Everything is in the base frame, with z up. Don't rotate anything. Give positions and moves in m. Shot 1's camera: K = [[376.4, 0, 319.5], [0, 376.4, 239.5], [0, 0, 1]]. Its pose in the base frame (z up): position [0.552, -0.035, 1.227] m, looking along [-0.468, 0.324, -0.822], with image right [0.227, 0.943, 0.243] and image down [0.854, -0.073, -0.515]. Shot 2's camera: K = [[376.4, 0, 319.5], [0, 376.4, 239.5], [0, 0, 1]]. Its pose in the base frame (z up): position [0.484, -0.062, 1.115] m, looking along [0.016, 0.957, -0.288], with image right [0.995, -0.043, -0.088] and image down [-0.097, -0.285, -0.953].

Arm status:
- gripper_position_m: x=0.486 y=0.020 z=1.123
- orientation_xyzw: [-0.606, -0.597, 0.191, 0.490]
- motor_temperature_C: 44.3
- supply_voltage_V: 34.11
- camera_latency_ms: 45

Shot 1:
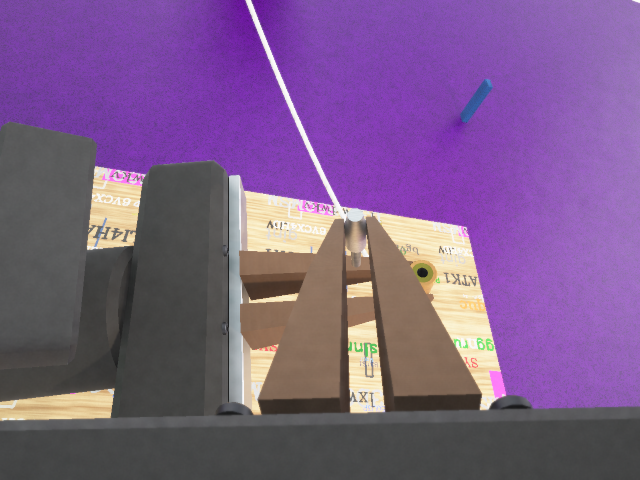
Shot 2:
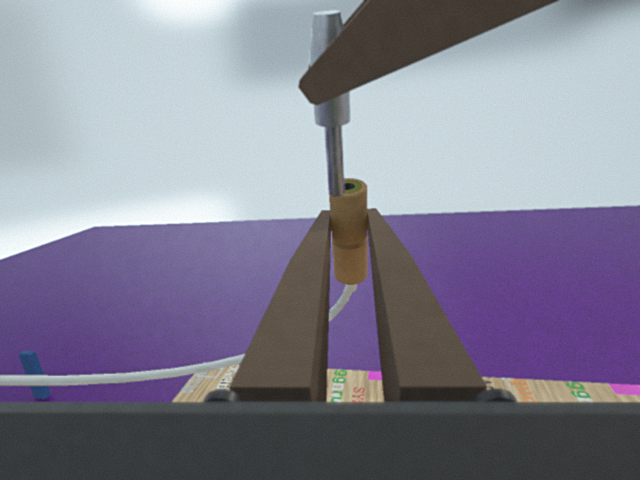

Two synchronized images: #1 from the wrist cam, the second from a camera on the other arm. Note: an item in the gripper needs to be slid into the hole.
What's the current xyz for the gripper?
x=0.486 y=0.020 z=1.123
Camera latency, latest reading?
45 ms
